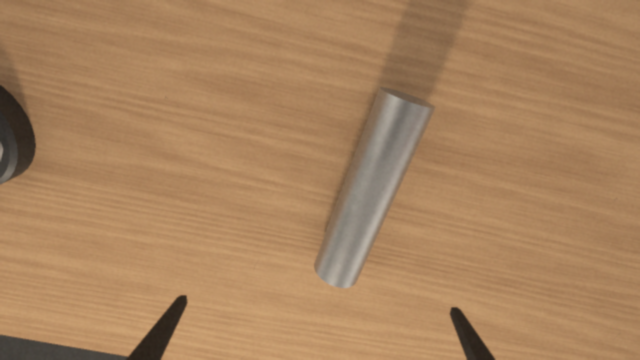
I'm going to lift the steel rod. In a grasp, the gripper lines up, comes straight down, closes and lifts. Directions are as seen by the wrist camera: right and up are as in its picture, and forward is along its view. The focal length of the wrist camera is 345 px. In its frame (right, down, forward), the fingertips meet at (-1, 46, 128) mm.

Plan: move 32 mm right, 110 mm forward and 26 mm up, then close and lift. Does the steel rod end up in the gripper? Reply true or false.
false

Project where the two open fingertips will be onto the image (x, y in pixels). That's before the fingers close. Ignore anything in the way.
(295, 206) and (436, 212)

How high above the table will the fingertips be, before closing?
37 mm

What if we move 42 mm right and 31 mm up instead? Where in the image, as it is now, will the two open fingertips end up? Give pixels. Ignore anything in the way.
(299, 216) and (563, 227)

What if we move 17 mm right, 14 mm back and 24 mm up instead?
(220, 242) and (516, 254)

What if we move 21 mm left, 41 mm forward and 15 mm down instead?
(176, 299) and (376, 308)

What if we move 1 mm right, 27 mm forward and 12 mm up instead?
(212, 250) and (430, 259)
